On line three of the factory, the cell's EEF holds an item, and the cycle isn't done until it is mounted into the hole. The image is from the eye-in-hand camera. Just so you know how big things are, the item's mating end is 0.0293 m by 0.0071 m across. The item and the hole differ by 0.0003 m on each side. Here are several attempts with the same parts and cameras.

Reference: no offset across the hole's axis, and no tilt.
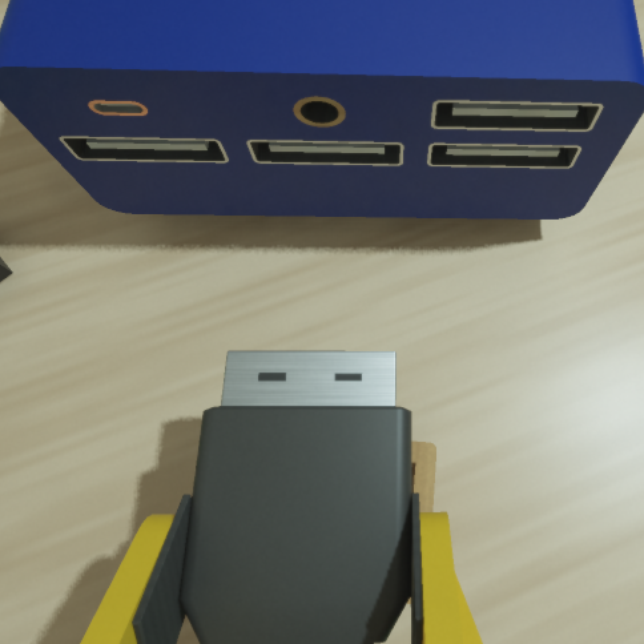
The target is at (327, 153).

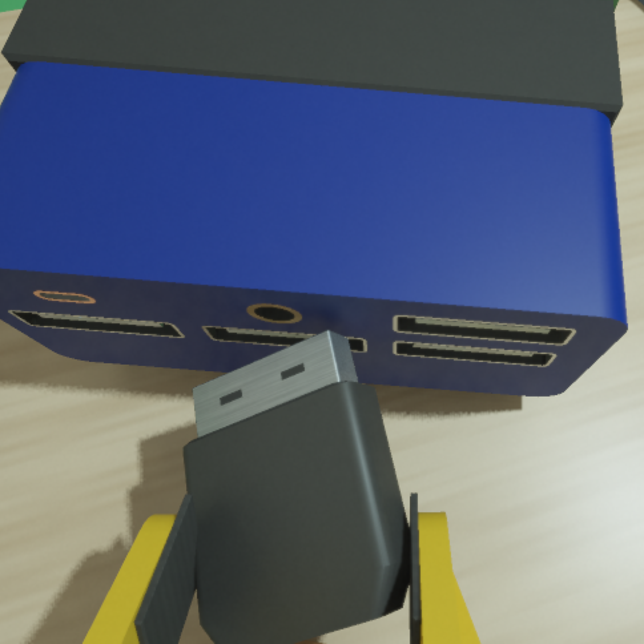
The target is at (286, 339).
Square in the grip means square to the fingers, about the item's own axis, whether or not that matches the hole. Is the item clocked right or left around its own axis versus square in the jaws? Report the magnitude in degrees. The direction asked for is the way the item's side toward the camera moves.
26° left
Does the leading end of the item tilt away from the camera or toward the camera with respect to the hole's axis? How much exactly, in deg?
5° away
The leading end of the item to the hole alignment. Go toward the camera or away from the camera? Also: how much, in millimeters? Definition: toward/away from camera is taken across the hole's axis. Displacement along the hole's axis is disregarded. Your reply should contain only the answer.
5.8 mm away
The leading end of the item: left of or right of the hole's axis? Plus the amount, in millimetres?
2.4 mm left
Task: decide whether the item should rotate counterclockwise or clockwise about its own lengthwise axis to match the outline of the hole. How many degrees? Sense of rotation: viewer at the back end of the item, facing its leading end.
26° clockwise
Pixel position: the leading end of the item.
(269, 362)
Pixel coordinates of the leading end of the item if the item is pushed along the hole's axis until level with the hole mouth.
(275, 328)
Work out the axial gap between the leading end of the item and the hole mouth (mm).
6.5

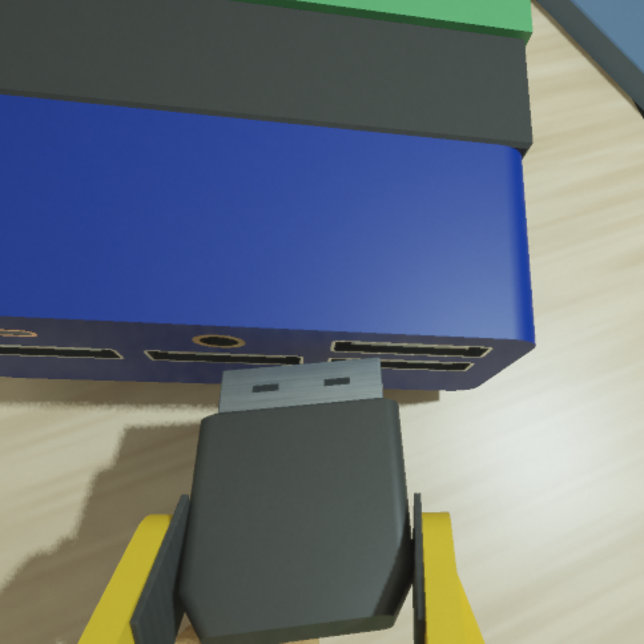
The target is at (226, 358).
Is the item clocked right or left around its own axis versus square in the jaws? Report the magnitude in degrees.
1° left
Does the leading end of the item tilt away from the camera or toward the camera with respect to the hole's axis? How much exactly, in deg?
21° away
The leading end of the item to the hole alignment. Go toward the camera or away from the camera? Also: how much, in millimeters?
12.4 mm away
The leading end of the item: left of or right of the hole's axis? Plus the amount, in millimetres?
15.2 mm right
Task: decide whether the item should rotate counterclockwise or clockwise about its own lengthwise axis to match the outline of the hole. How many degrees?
8° clockwise
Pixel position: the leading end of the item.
(304, 373)
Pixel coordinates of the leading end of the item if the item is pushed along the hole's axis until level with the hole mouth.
(305, 348)
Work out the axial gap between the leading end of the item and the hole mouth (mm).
4.9

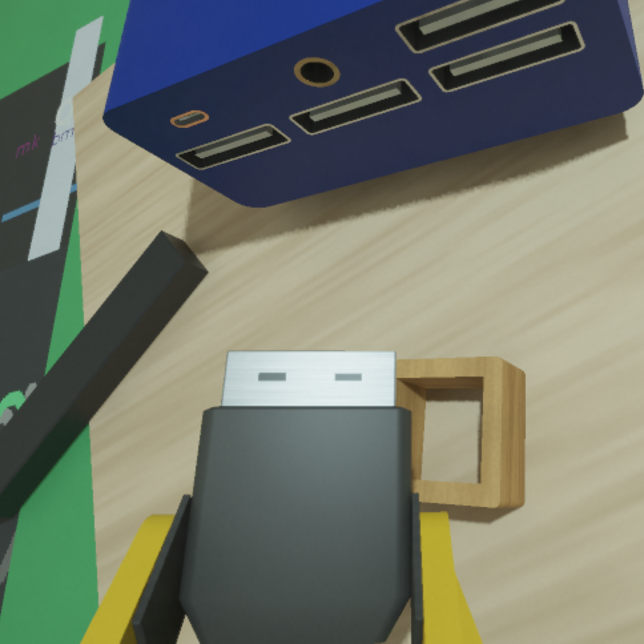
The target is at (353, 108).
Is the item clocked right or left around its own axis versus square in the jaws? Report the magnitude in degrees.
0°
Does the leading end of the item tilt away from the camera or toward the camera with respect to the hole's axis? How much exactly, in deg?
0°
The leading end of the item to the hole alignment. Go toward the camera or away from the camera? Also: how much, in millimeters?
7.5 mm away
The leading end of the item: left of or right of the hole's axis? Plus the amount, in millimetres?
5.2 mm left
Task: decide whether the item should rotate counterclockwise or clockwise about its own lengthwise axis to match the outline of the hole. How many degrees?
30° counterclockwise
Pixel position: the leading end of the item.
(314, 355)
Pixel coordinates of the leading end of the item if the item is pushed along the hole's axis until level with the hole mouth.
(331, 85)
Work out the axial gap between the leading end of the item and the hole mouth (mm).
58.9

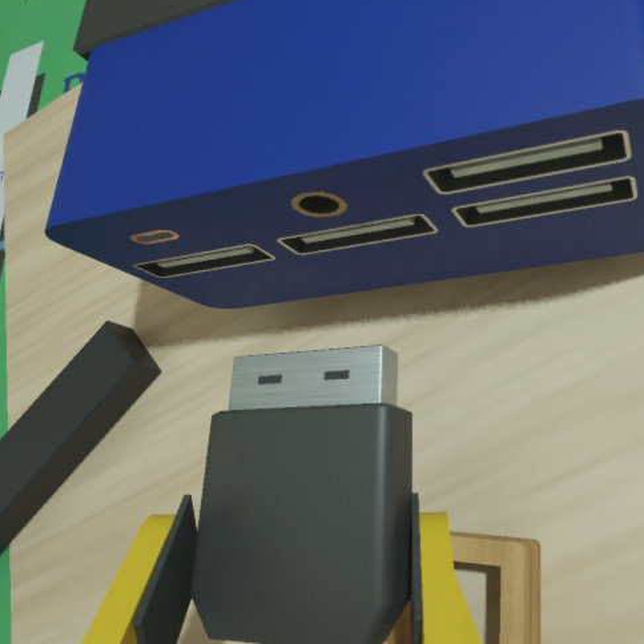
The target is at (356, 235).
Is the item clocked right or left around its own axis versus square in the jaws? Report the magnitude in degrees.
22° left
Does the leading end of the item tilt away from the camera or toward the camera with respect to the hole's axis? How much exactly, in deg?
1° toward
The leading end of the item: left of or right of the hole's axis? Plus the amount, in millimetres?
6.5 mm left
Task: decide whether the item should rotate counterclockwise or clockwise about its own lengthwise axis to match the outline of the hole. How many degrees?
1° counterclockwise
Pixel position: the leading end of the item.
(314, 354)
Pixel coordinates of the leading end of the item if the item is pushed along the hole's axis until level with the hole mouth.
(322, 234)
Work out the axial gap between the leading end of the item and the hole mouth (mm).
23.5

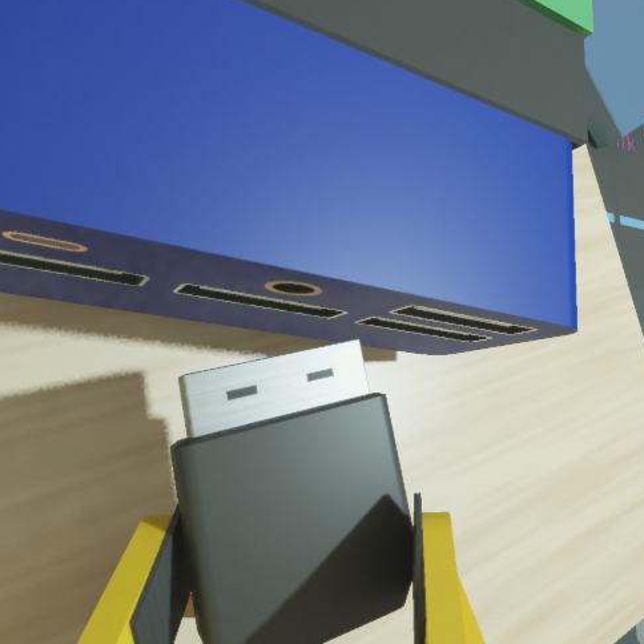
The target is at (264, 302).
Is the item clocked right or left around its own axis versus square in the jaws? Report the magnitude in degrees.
25° right
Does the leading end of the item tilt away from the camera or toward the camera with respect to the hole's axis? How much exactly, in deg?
5° toward
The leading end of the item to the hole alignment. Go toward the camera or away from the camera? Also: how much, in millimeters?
9.3 mm away
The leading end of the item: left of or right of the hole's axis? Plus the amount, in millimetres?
2.6 mm right
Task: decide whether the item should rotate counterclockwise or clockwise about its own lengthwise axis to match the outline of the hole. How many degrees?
7° clockwise
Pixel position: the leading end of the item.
(272, 356)
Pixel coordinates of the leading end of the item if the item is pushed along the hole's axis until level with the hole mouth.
(280, 292)
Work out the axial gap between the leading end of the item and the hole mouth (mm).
11.1

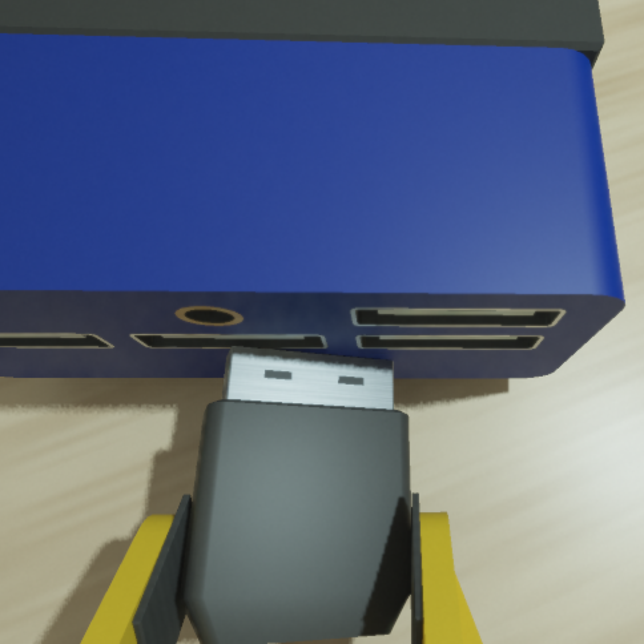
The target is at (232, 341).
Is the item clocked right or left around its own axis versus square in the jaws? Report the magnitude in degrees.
20° right
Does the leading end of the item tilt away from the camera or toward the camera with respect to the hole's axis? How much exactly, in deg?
5° away
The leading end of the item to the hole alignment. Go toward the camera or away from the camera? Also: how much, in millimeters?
7.5 mm toward
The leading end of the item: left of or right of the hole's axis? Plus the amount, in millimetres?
13.7 mm right
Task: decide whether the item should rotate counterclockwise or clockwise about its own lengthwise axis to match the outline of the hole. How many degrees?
20° counterclockwise
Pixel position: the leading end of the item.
(311, 358)
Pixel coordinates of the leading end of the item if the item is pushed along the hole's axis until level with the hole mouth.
(311, 355)
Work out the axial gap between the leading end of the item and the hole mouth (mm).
0.5

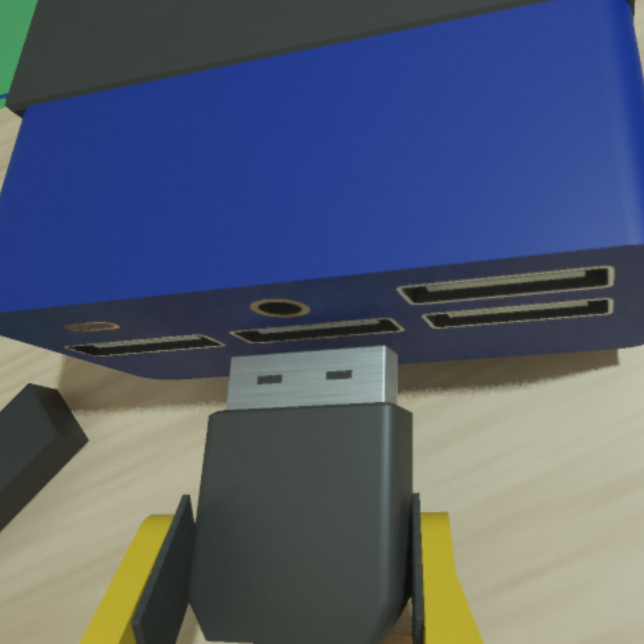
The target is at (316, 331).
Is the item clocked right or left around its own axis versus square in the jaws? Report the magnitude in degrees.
18° left
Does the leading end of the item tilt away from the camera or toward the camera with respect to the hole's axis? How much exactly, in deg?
0°
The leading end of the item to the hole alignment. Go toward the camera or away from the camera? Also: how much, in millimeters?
0.2 mm away
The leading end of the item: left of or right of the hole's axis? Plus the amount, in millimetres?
0.1 mm left
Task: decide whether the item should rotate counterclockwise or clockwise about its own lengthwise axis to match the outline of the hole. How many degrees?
0°
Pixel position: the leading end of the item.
(314, 355)
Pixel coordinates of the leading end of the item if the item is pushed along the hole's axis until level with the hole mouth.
(315, 331)
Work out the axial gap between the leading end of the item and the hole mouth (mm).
4.5
